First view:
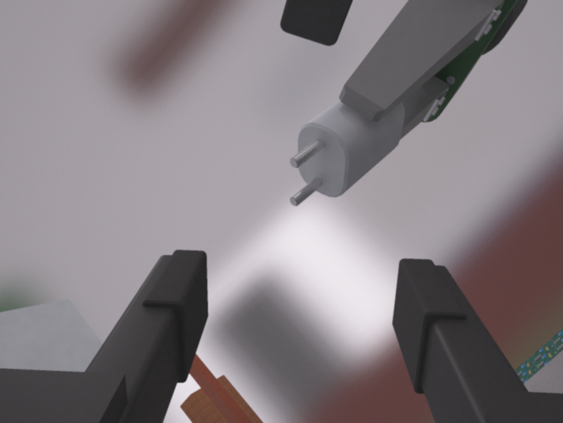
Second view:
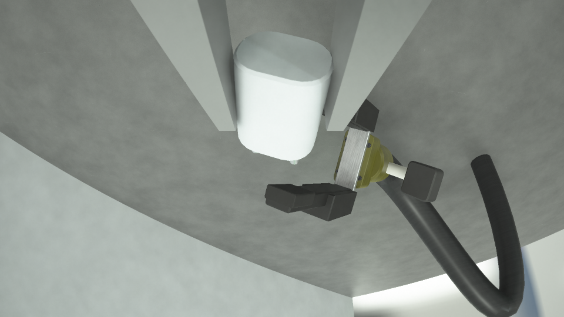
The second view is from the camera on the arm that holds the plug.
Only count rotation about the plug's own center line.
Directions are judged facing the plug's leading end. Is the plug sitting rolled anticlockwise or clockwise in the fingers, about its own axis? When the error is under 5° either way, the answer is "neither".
Anticlockwise
